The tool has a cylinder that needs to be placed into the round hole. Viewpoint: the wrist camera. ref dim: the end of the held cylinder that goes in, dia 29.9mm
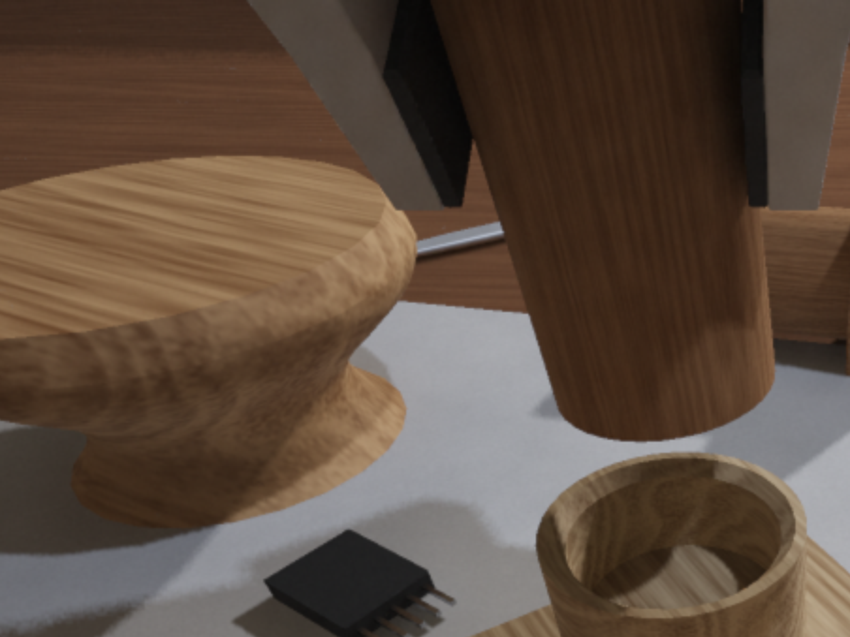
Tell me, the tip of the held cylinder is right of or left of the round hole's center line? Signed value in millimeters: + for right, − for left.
+1.6
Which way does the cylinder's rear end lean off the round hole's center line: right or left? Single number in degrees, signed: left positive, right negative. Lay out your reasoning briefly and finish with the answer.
Leading end at (665, 381)
30 mm back along its center line: (614, 123)
If it were straight, that would be at (634, 122)
The difference has a component of 19.6 px left
At about 9.27 px/mm, that's 19.6 / 9.27 = 2.1 mm
Its rear end leans asin(2.1 / 30) = 4° that way, so its leading end points right
Answer: +4
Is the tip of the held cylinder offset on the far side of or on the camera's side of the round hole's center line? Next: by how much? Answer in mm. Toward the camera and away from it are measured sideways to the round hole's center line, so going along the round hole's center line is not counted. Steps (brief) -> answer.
Leading end at (665, 381), round hole at (672, 525)
Gap along the axis ≈ 15.8 mm
Pushed straight in, it lands at (678, 480)
Its miss has a component of 44.7 px away from the camera
Scale that way ≈ 4.03 px/mm
Offset = 44.7 / 4.03 = 11.1 mm
Answer: far side, 11.1 mm
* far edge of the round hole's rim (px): (665, 465)
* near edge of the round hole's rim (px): (681, 597)
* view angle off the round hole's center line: 53 deg
